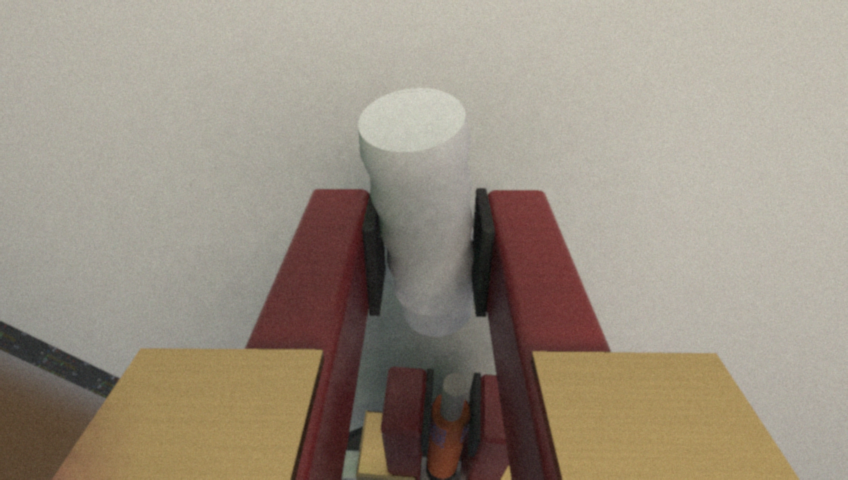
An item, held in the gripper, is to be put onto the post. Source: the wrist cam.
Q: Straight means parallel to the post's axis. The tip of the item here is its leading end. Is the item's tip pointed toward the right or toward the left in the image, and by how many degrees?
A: Toward the right, 7°

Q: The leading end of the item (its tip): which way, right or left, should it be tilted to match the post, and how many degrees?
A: Left, 7°

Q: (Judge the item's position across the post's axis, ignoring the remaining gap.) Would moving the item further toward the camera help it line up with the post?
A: Yes

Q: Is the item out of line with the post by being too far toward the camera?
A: No

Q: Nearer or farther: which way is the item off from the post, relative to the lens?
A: Farther

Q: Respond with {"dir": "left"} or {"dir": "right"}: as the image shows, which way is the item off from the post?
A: {"dir": "left"}
